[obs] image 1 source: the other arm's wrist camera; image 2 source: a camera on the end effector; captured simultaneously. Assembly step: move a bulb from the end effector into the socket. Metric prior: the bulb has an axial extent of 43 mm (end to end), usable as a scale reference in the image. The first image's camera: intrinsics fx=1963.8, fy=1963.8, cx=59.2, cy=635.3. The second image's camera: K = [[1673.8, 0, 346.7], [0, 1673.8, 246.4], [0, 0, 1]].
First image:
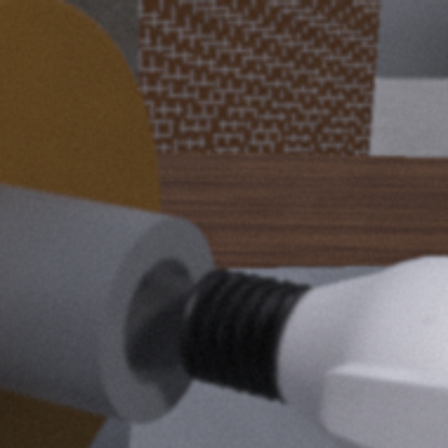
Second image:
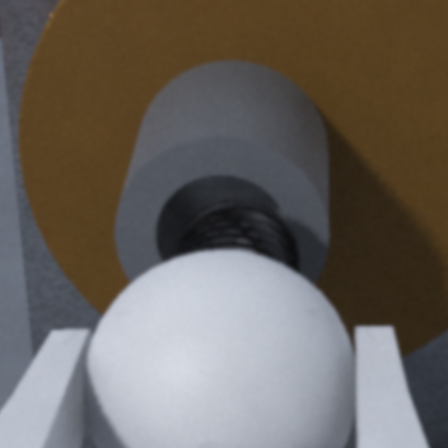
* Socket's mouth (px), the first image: (160, 322)
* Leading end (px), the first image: (207, 324)
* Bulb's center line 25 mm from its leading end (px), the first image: (395, 368)
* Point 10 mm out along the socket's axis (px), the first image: (232, 338)
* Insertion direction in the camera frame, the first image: [-0.80, -0.27, 0.53]
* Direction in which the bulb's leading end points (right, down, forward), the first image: [-0.80, -0.28, 0.54]
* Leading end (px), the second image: (239, 253)
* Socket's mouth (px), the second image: (222, 236)
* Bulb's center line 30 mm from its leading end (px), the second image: (221, 386)
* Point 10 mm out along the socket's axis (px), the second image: (217, 273)
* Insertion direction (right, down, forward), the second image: [-0.02, -0.41, 0.91]
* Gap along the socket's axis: 5 mm
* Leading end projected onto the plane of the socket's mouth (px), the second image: (241, 234)
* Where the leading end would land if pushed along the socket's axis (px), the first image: (170, 315)
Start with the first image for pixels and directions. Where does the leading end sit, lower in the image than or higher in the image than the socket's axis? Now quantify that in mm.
Higher, 1 mm
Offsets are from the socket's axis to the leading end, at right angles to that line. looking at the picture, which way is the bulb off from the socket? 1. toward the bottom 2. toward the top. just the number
2
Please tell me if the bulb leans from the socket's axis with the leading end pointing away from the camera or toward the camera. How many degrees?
Away, 1°
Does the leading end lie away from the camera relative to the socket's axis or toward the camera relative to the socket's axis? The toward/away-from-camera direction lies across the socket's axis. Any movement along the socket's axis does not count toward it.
Away
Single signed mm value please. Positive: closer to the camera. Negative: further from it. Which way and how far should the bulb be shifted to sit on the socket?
2
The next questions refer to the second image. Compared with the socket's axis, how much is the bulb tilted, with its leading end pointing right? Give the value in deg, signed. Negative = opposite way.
1
